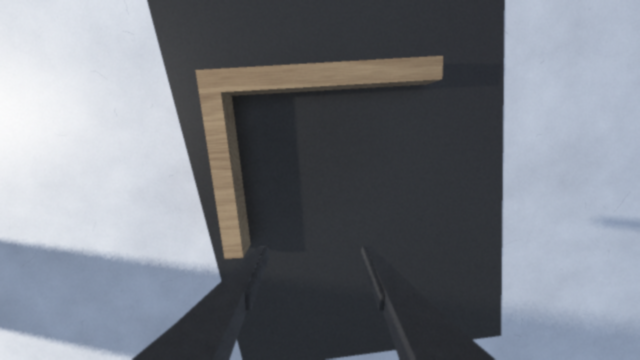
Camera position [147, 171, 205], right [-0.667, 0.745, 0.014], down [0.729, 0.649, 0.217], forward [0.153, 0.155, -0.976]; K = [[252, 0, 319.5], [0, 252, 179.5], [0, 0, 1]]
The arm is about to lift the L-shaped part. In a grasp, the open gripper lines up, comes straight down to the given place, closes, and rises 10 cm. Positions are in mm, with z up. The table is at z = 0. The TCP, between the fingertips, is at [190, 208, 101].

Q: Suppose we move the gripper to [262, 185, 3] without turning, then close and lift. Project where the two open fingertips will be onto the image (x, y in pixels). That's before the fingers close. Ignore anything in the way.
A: [215, 236] and [264, 236]

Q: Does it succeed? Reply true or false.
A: true

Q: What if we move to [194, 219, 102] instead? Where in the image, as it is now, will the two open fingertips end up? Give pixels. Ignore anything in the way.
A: [281, 273] and [372, 273]

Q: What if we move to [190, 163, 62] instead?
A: [220, 170] and [293, 171]

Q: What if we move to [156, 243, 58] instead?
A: [359, 213] and [426, 213]

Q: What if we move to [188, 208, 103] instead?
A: [270, 252] and [364, 252]
